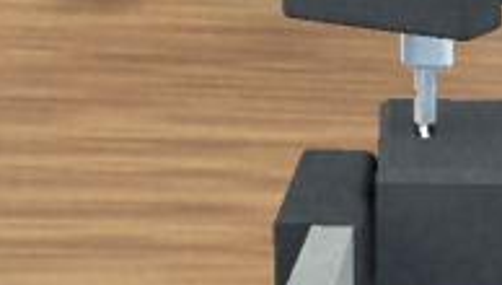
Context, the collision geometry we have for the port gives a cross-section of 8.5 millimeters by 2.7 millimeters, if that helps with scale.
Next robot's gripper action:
It's lined up and straight, so slide it straight in.
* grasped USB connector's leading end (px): (424, 116)
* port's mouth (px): (424, 126)
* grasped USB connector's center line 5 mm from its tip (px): (425, 75)
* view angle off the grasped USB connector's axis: 75°
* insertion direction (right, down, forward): [-0.03, 0.94, 0.35]
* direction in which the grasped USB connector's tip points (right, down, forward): [-0.04, 0.94, 0.35]
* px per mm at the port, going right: 8.4
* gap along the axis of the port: 1.3 mm
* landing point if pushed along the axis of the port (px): (424, 126)
